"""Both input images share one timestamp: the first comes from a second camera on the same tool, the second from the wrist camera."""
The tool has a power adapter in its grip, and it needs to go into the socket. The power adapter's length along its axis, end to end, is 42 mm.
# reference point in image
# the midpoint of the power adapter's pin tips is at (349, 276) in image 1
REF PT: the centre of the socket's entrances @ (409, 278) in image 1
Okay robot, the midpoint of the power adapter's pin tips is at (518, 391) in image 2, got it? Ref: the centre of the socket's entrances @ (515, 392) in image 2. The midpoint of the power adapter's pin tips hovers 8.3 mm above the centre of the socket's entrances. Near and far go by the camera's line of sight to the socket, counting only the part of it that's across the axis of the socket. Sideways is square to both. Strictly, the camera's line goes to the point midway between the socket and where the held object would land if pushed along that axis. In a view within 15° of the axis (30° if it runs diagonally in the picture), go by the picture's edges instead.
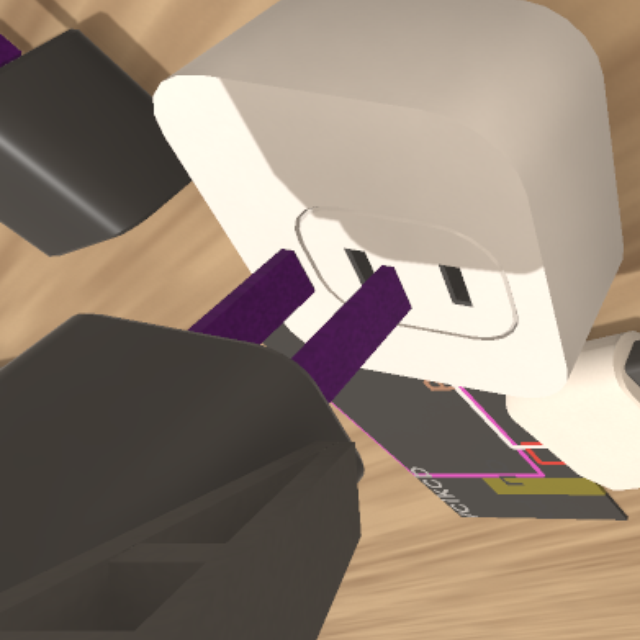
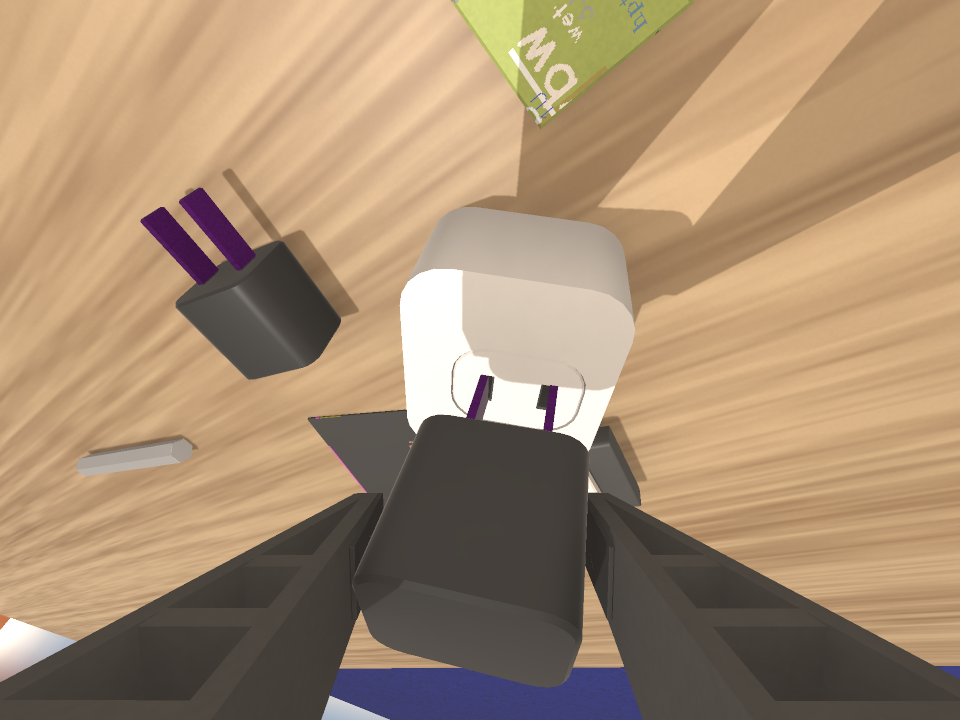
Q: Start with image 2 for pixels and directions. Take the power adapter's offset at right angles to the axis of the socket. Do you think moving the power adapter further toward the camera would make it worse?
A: Yes

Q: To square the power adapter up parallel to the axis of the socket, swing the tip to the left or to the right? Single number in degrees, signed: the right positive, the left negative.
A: -3

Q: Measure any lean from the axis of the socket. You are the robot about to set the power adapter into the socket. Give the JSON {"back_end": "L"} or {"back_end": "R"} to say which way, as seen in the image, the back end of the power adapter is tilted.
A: {"back_end": "L"}

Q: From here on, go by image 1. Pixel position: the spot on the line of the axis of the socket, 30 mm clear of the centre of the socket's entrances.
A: (252, 493)

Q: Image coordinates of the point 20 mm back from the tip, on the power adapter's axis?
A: (206, 419)

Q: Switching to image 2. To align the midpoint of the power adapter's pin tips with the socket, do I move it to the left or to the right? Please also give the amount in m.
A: 0.0005 m left

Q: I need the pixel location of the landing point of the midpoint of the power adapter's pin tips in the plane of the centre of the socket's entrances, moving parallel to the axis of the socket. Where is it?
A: (522, 361)

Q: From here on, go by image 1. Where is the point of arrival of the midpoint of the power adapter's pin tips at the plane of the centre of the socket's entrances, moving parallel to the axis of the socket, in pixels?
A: (389, 227)

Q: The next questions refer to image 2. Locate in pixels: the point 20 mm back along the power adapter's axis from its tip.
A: (498, 479)

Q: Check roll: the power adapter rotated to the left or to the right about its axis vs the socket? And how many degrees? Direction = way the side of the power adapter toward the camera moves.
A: 5° left

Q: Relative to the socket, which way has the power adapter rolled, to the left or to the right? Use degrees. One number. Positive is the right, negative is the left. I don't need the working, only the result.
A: -5

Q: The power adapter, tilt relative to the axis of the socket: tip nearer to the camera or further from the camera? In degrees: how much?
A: 4° further

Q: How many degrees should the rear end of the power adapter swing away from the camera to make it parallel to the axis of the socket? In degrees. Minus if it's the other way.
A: 4
